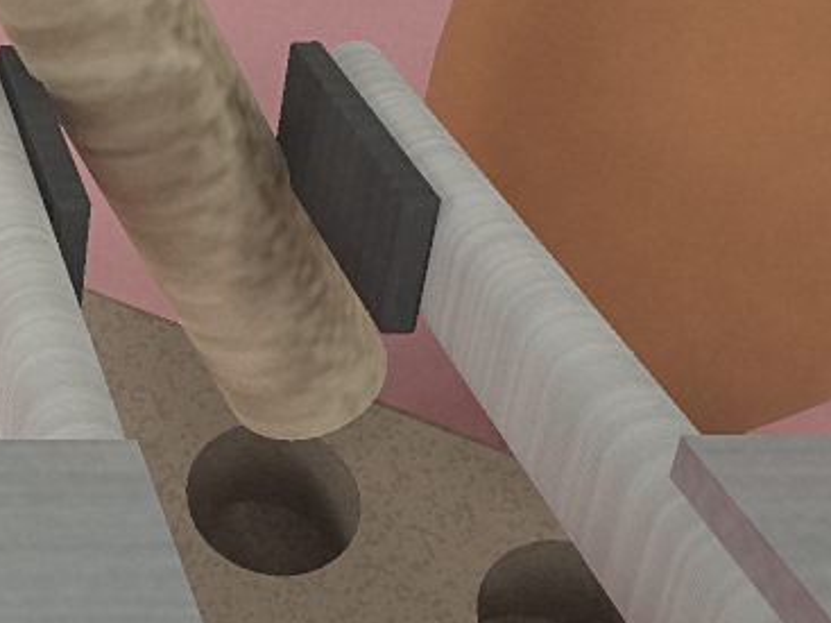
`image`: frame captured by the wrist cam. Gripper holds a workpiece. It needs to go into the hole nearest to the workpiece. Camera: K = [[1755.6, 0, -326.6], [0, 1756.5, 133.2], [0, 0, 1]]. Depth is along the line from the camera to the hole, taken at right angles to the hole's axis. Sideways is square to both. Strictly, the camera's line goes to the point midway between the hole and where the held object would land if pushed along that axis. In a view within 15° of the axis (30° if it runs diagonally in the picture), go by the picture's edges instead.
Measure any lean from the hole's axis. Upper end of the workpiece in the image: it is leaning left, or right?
left

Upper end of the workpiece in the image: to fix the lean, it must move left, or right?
right

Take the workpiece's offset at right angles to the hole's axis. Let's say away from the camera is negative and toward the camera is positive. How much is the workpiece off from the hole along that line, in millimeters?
-5 mm

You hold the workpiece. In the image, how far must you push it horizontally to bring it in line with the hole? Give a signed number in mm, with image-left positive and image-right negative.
+1 mm

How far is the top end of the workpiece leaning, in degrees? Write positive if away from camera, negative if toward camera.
+7°

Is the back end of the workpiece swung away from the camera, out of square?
Yes
